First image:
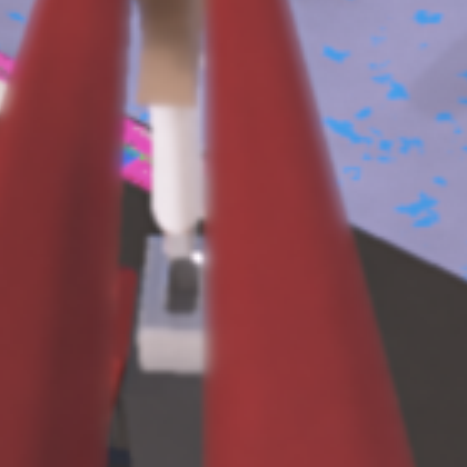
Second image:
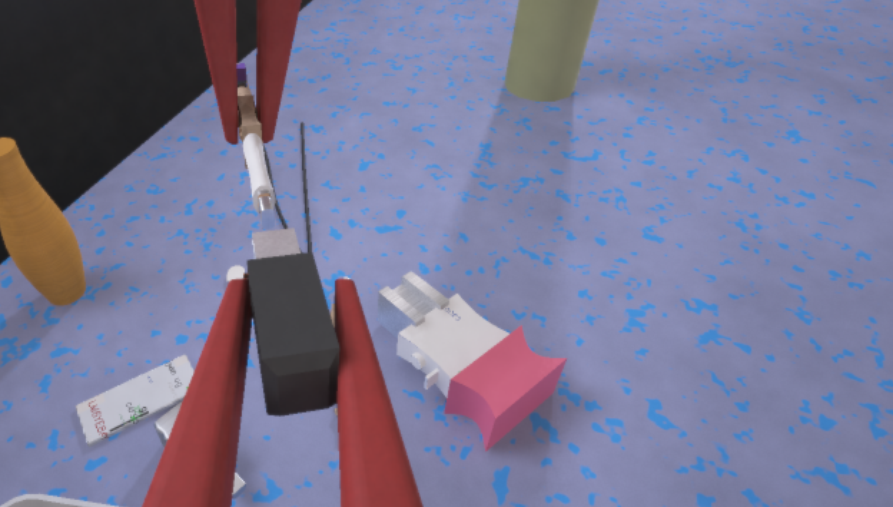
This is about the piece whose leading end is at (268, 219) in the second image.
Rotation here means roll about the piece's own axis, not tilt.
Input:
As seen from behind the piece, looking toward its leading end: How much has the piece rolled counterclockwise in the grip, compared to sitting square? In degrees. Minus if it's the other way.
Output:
-4
